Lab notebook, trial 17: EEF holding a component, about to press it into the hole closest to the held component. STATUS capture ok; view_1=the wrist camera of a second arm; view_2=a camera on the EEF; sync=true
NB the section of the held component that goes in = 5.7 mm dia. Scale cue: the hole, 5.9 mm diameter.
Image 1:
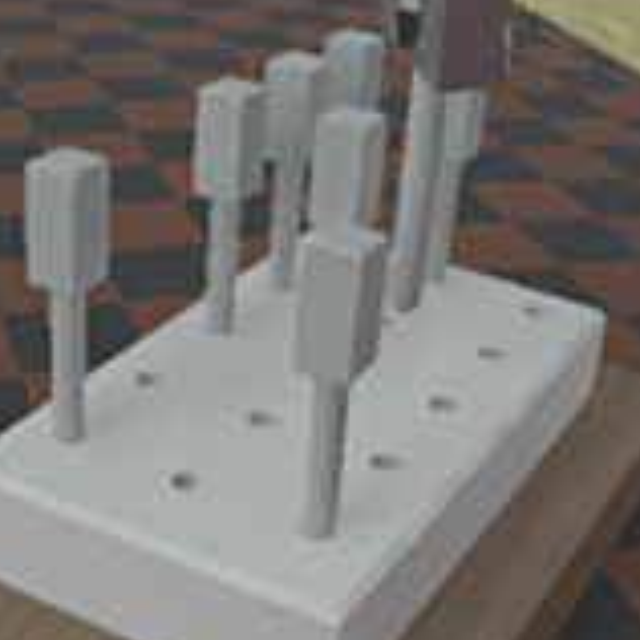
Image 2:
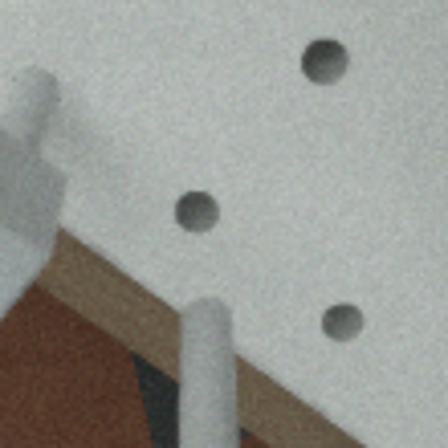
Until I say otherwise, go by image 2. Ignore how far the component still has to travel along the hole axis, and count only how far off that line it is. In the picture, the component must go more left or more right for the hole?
More left
